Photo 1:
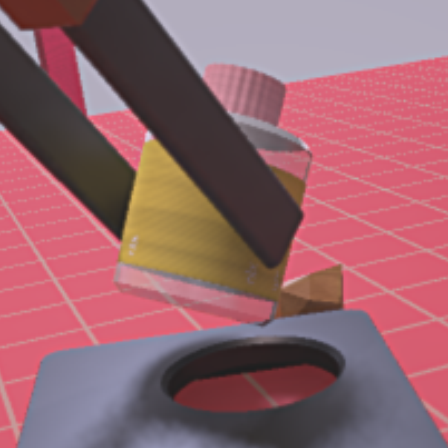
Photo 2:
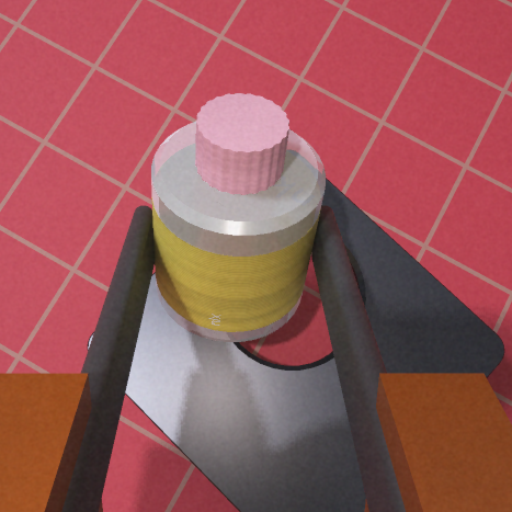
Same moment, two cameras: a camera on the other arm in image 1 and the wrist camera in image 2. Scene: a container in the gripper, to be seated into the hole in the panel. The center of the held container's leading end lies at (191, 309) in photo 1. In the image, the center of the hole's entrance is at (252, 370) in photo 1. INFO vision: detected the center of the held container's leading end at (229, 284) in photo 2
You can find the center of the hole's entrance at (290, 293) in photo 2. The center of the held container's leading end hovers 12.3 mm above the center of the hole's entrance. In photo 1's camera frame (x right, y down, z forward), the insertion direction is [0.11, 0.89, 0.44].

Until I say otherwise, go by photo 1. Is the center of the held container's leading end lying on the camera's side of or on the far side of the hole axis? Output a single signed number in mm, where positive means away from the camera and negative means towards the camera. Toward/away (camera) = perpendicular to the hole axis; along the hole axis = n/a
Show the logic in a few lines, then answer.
Bottom at (191, 309), hole at (252, 370)
Gap along the axis ≈ 12.3 mm
Pushed straight in, it lands at (199, 356)
Its miss has a component of 20.9 px away from the camera
Scale that way ≈ 1.59 px/mm
Offset = 20.9 / 1.59 = 13.1 mm
Answer: +13.1
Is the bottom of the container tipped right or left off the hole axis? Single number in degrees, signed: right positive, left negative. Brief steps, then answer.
Bottom at (191, 309)
50 mm back along its center line: (240, 102)
If it were straight, that would be at (157, 93)
The difference has a component of 81.5 px right
At about 4.43 px/mm, that's 81.5 / 4.43 = 18.4 mm
Its tail end leans asin(18.4 / 50) = 22° that way, so its bottom points left
Answer: -22
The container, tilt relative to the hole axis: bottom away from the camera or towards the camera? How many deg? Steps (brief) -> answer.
If it were straight, the container would be seen about 71° from end-on
It's seen about 91° from end-on
Its tail end leans 91 - 71 = 20° away from the camera, so its bottom points towards the camera
Answer: 20° towards
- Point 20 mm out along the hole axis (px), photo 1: (242, 289)
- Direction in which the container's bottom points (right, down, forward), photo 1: [-0.24, 0.97, 0.09]
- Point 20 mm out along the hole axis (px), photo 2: (299, 282)
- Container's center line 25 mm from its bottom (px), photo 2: (234, 221)
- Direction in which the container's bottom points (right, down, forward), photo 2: [-0.06, 0.67, 0.74]
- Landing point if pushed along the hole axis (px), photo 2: (228, 291)
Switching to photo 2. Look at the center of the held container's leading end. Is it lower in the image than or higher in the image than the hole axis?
Higher
